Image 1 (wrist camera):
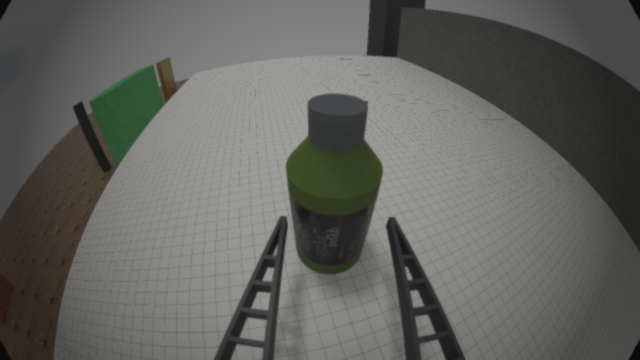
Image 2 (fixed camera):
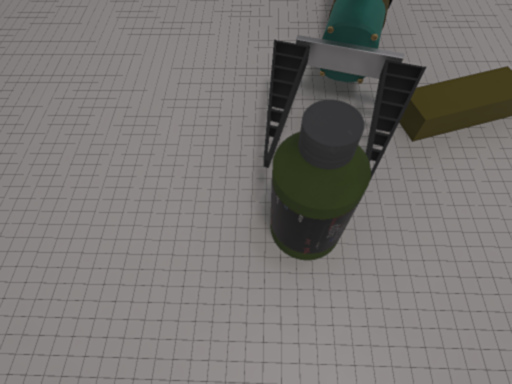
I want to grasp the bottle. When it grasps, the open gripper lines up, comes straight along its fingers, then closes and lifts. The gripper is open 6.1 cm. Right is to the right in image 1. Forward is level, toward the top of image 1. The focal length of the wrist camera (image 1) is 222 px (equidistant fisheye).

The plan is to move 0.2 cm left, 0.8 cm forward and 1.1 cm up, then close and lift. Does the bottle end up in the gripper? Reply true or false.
true

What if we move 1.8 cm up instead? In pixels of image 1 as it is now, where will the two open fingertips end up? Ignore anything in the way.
(284, 200) and (394, 201)

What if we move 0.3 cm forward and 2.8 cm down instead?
(291, 241) and (377, 241)

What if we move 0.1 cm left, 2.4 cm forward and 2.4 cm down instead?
(292, 215) and (373, 216)

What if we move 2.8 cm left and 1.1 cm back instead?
(238, 234) and (343, 238)

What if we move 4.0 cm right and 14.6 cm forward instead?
(338, 116) and (390, 118)

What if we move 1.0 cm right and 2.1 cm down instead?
(305, 240) and (394, 239)

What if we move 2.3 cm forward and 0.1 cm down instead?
(290, 195) and (380, 196)
